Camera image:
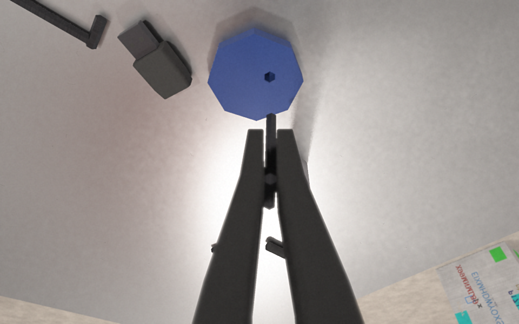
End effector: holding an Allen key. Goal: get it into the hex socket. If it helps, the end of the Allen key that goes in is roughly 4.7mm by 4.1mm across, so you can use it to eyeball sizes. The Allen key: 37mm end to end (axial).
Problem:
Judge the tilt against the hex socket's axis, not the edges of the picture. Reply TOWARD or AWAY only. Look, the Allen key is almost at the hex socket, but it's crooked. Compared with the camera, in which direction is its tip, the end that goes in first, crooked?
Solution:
TOWARD
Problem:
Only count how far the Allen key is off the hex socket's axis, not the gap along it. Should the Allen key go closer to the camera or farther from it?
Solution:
Closer
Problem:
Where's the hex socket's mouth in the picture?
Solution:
(269, 77)
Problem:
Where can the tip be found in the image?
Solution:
(271, 116)
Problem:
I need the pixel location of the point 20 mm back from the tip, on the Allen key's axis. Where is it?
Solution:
(270, 151)
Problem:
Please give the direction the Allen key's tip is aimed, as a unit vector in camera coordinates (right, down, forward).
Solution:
[0.04, -0.73, 0.68]
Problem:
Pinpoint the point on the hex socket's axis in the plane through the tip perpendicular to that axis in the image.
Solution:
(271, 109)
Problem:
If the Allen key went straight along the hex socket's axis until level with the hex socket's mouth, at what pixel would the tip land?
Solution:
(269, 84)
